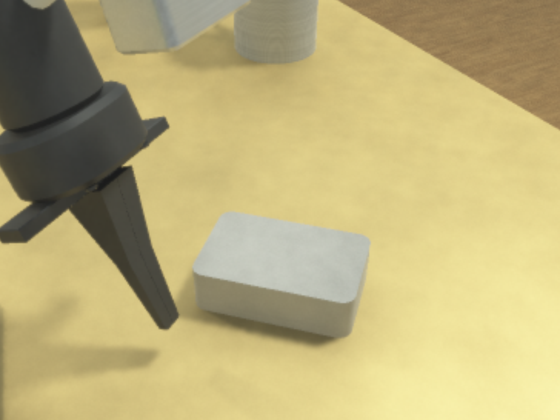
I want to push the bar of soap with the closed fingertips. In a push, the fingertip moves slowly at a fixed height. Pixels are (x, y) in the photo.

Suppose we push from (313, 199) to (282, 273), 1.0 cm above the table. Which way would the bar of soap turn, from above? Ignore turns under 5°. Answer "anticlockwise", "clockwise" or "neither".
neither

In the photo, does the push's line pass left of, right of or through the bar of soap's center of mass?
Through it

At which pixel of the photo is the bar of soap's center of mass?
(283, 271)

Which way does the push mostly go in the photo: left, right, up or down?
down
